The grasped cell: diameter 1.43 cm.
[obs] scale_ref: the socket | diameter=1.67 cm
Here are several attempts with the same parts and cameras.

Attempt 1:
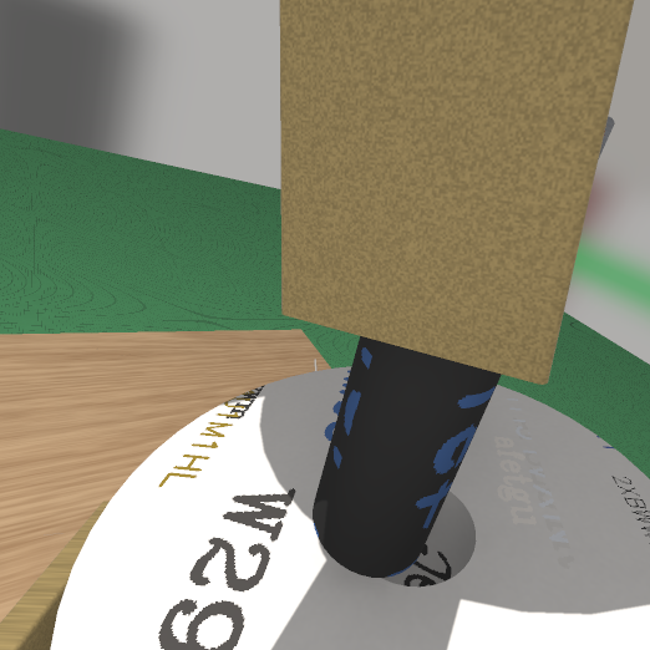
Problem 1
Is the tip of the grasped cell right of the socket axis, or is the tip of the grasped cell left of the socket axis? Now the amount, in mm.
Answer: 5 mm left
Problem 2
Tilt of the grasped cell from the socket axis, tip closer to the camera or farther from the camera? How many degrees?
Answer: 5° farther
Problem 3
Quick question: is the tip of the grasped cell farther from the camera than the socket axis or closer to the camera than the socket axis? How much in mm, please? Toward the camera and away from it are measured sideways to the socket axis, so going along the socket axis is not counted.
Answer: 2 mm closer
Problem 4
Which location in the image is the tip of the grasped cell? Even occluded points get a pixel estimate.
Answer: (368, 519)
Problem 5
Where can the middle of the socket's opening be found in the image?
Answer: (409, 523)
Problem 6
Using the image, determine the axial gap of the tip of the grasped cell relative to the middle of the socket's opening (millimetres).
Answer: 2

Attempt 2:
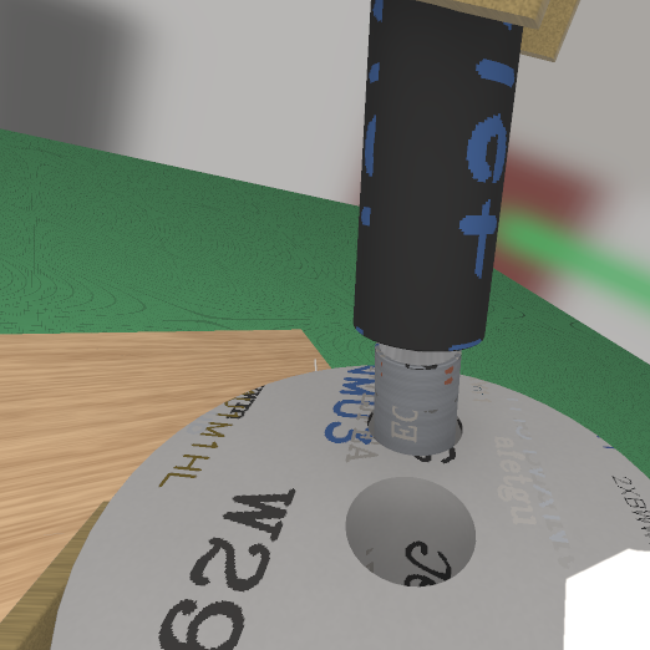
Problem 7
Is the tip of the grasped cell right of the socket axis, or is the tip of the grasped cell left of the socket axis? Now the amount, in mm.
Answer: 0 mm
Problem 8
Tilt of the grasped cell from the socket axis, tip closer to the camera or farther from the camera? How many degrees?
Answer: 5° closer
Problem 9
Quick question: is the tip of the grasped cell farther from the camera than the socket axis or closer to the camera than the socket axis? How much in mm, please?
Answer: 0 mm
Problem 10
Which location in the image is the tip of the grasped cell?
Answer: (417, 329)
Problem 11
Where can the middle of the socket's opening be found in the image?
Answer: (409, 523)
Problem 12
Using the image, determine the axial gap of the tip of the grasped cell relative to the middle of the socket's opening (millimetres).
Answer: 27

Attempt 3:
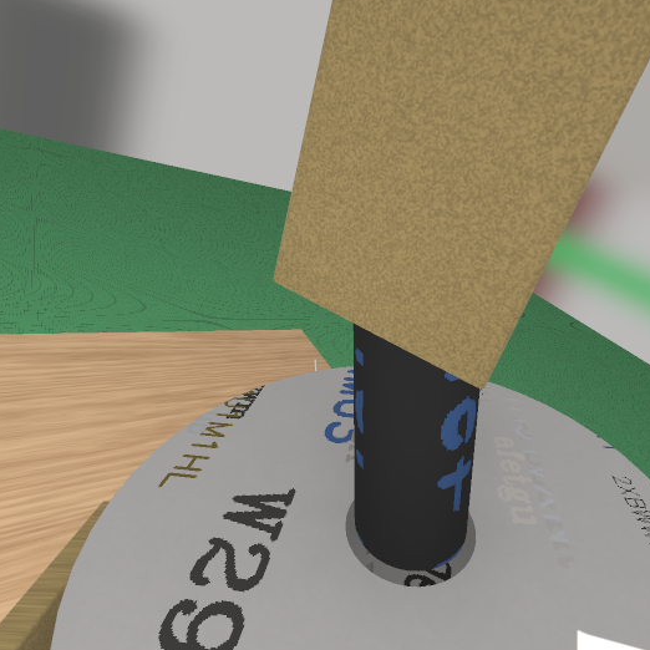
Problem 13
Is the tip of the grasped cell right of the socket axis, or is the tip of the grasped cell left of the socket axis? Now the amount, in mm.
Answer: 0 mm
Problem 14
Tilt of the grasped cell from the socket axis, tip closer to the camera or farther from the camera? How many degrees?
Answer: 0°
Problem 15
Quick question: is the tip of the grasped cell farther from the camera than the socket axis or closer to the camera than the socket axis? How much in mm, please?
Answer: 0 mm
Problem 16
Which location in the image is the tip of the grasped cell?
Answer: (409, 521)
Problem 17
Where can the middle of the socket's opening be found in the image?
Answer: (409, 523)
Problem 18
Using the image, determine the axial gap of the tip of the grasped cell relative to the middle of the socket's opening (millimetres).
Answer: 0

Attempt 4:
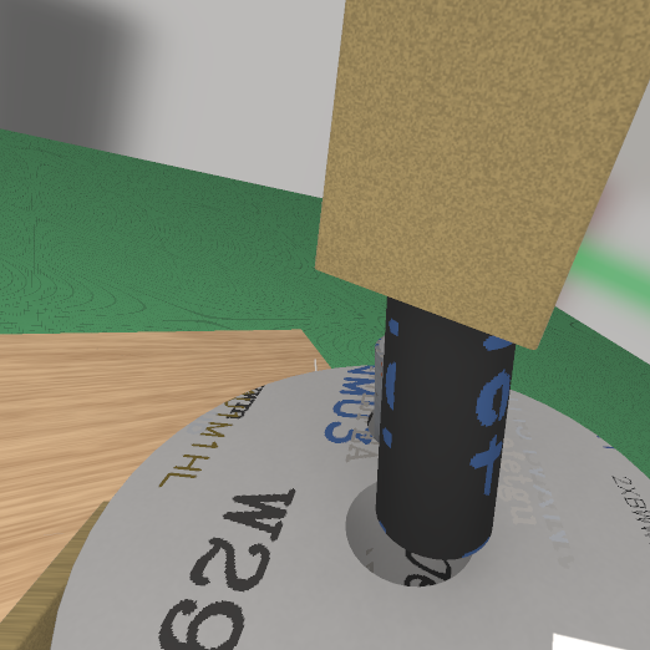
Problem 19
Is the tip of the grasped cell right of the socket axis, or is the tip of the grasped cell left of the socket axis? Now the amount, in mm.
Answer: 3 mm right
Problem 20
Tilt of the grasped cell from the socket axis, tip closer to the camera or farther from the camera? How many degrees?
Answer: 5° closer
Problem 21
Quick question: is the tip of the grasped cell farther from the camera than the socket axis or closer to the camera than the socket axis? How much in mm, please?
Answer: 1 mm closer
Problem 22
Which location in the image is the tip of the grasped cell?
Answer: (432, 513)
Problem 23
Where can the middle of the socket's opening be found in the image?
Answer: (409, 523)
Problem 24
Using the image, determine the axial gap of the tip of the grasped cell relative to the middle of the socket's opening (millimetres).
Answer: 3

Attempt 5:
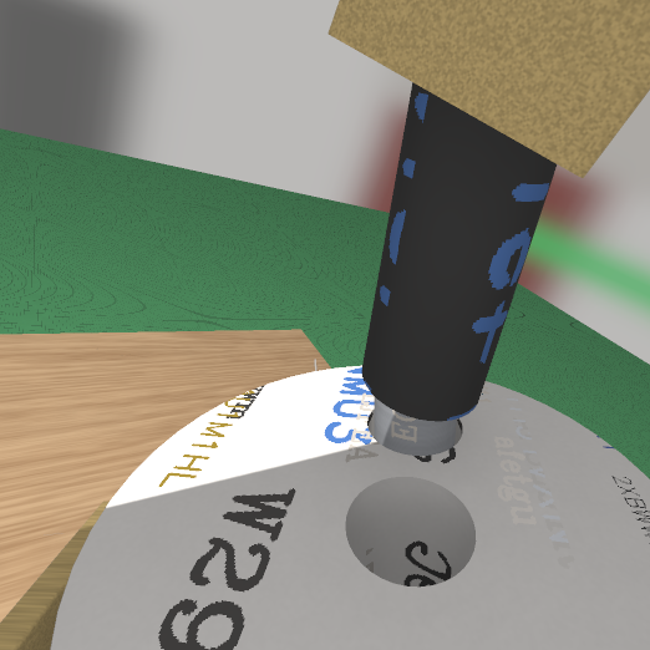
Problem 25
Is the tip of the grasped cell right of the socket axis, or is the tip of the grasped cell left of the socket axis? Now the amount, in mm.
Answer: 0 mm
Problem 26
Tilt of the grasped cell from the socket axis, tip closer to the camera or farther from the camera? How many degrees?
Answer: 7° farther
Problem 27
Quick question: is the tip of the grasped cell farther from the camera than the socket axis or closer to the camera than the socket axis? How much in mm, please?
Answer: 2 mm farther
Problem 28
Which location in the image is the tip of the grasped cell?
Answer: (419, 380)
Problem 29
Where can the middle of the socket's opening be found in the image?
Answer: (409, 523)
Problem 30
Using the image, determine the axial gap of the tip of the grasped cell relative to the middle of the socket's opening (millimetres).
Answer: 20
